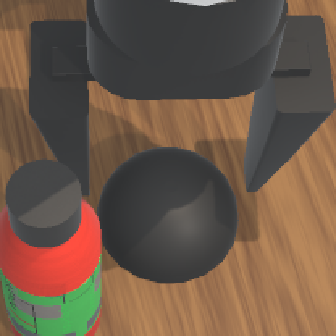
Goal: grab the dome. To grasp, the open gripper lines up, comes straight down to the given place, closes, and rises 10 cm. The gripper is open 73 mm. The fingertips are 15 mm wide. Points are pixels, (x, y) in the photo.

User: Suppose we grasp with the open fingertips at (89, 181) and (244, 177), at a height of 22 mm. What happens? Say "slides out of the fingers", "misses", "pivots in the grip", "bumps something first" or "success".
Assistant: slides out of the fingers
